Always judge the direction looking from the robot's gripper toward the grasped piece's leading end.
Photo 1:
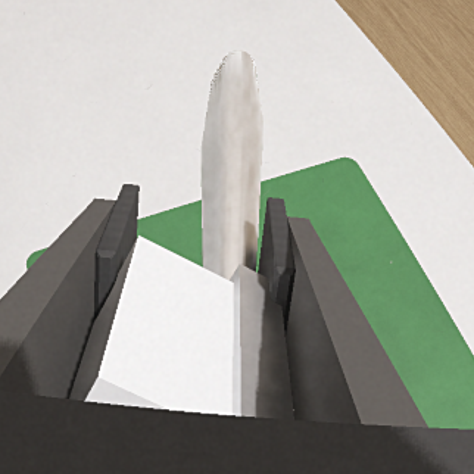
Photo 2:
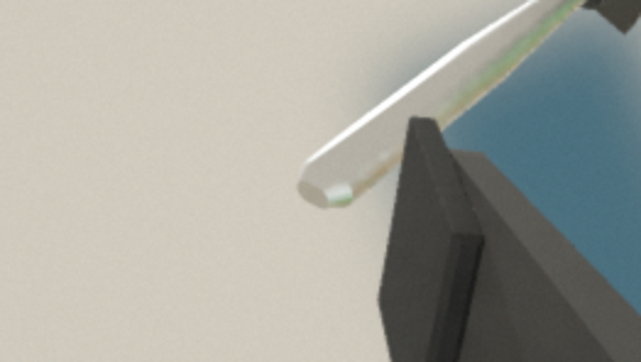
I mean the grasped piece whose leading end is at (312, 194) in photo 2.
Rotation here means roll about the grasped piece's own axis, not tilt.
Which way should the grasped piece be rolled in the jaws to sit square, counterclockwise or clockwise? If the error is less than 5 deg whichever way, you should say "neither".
Counterclockwise
